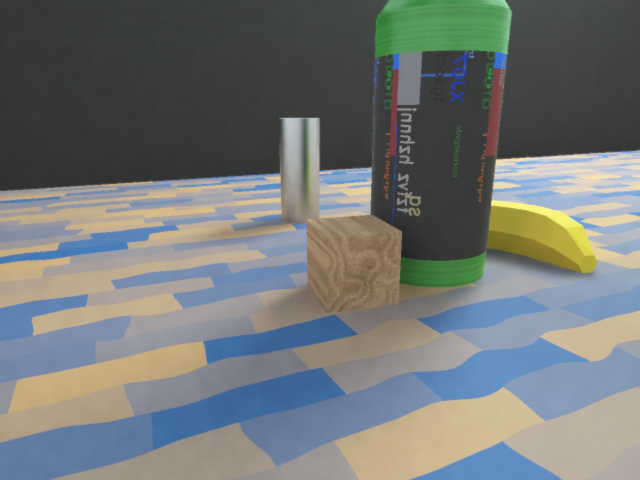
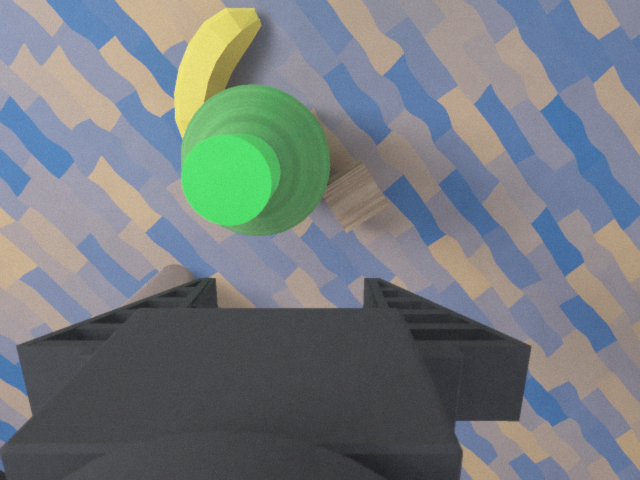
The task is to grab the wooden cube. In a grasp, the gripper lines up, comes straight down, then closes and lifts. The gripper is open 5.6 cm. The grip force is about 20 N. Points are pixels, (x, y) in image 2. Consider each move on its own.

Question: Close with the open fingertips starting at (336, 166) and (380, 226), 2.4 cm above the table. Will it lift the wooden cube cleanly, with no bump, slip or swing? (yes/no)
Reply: no

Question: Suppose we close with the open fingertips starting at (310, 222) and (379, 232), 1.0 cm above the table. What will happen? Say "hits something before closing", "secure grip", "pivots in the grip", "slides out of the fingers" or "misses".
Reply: slides out of the fingers
